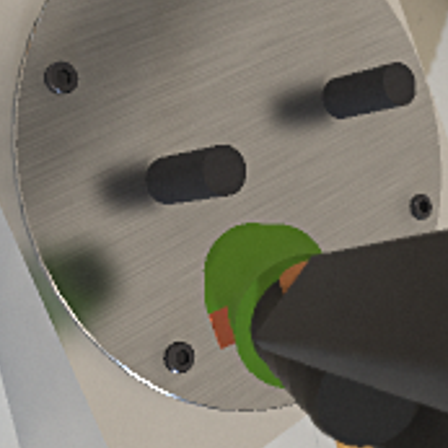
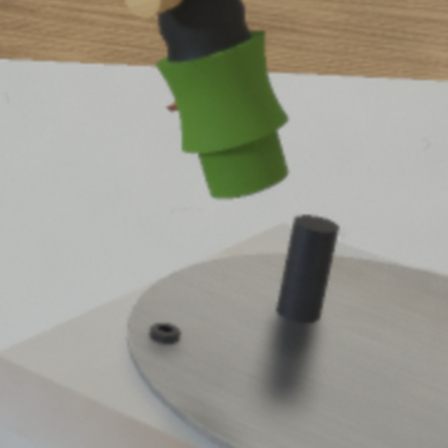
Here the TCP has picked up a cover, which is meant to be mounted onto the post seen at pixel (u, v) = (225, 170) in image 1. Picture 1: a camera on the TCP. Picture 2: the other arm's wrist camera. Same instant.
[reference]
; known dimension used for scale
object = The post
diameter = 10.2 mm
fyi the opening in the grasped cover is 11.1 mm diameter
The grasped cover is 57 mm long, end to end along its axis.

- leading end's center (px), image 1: (248, 266)
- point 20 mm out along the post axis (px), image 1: (286, 159)
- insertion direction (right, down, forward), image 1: [-0.66, 0.10, 0.74]
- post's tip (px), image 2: (316, 223)
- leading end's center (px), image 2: (249, 184)
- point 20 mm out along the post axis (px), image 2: (333, 136)
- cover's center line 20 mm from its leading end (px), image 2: (223, 92)
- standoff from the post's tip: 9.6 mm
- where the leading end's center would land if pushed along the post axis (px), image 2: (242, 226)
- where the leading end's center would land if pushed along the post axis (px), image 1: (219, 268)
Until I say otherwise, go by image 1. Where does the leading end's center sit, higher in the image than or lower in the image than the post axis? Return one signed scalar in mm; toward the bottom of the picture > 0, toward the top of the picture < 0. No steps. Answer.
18.8
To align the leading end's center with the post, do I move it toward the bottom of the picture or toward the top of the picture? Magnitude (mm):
18.8 mm up
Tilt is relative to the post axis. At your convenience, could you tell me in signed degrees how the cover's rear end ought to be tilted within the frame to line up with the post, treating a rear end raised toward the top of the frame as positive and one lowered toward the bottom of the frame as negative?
+17.2°
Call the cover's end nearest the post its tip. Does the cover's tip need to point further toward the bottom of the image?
Yes
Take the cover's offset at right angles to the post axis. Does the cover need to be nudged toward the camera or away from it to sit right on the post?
Away from it
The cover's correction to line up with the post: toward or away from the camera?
Away
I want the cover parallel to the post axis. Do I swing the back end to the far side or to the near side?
far side
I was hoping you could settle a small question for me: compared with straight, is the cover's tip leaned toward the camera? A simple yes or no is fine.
No
